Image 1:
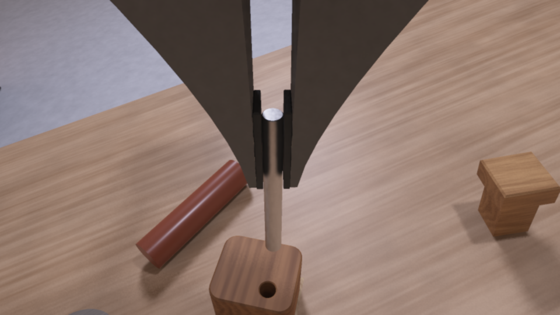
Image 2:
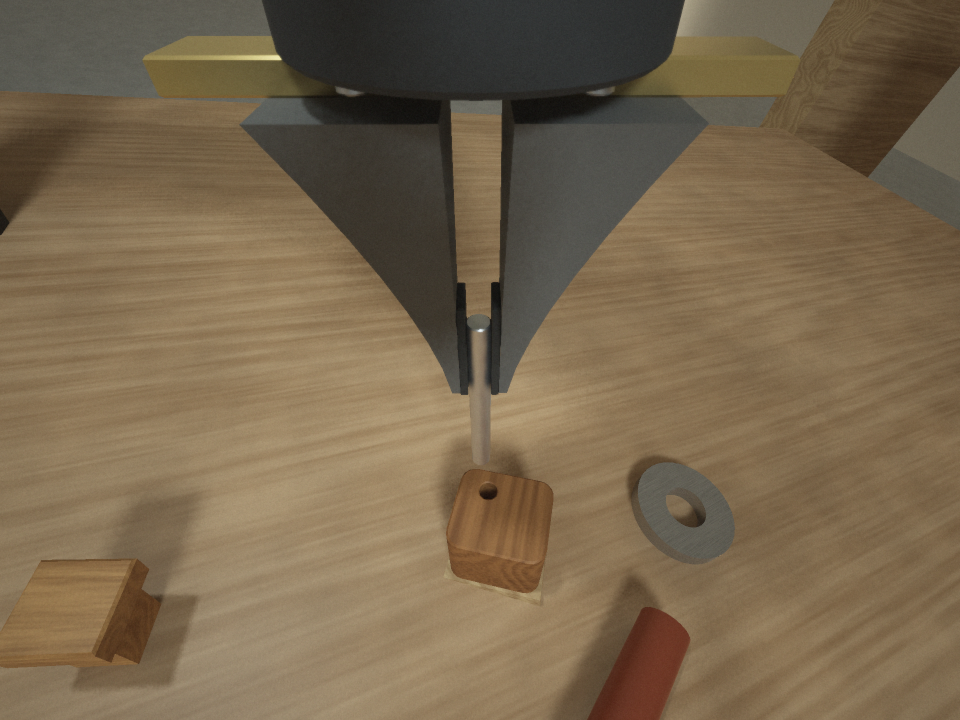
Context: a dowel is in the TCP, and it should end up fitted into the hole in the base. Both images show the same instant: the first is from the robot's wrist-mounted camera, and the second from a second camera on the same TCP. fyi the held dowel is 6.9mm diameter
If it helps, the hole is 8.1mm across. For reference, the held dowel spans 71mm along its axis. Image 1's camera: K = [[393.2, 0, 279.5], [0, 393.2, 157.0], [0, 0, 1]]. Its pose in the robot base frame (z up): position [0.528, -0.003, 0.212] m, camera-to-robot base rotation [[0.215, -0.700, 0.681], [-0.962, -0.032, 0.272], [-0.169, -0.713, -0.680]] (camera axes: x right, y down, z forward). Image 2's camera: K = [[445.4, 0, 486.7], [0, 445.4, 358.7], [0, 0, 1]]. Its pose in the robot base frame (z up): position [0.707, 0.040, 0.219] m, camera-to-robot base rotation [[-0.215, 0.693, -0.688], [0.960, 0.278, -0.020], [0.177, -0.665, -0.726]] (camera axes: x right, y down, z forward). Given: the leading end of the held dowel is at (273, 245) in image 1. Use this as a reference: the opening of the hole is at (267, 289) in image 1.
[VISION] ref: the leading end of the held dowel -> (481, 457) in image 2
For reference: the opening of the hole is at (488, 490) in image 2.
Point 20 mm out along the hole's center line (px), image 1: (266, 269)
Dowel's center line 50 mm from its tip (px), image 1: (272, 162)
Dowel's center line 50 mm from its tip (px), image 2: (479, 372)
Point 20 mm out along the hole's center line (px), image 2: (488, 466)
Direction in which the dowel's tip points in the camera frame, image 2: [0.00, 0.67, 0.74]
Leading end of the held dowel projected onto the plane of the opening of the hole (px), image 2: (481, 499)
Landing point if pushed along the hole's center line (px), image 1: (273, 281)

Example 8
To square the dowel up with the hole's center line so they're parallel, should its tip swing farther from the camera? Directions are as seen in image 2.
No

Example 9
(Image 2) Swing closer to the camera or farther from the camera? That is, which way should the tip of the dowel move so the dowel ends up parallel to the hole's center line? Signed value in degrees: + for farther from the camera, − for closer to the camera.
-2.4

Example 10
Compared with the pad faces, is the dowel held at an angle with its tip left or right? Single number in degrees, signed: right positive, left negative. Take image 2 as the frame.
0.3

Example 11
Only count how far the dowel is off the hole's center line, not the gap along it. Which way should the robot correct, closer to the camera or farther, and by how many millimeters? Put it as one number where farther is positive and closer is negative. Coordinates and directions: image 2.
+4.2 mm

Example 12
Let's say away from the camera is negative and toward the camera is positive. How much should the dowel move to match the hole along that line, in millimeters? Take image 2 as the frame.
-4.2 mm
